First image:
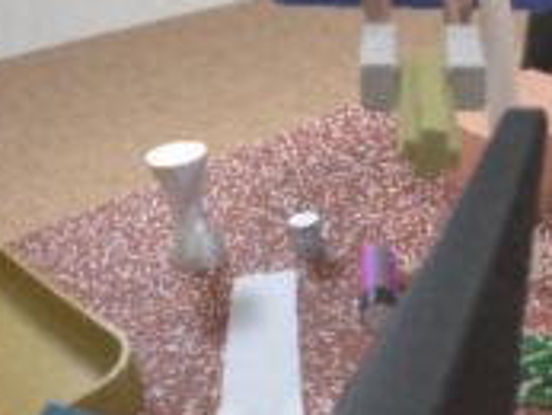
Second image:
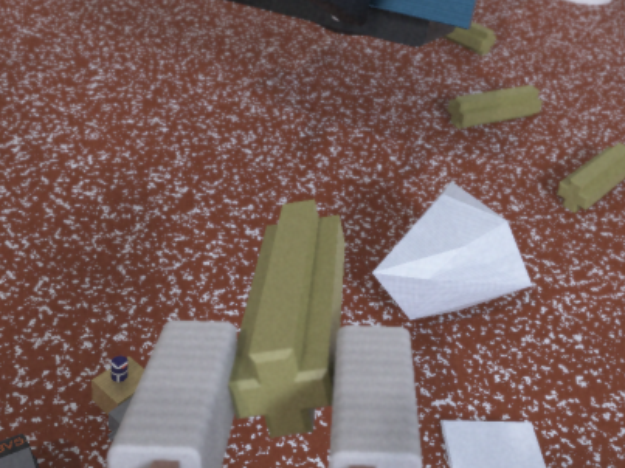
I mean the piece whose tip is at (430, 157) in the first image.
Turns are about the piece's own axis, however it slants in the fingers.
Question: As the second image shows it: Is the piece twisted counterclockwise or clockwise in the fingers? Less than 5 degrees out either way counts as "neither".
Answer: counterclockwise

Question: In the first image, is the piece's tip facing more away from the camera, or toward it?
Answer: toward

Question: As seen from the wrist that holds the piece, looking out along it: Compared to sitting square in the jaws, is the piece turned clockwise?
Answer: no
